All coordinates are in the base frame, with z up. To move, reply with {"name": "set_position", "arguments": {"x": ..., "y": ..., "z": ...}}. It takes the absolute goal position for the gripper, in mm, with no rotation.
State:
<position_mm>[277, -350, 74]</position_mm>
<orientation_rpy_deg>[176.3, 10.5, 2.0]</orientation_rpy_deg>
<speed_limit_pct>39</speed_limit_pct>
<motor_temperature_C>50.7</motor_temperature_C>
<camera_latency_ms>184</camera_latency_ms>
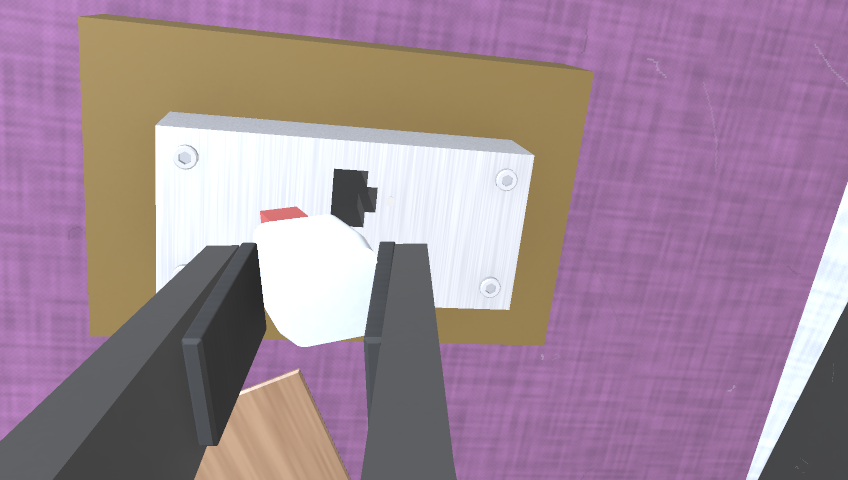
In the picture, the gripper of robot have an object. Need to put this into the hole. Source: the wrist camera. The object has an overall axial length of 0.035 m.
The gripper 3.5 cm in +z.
{"name": "set_position", "arguments": {"x": 277, "y": -350, "z": 109}}
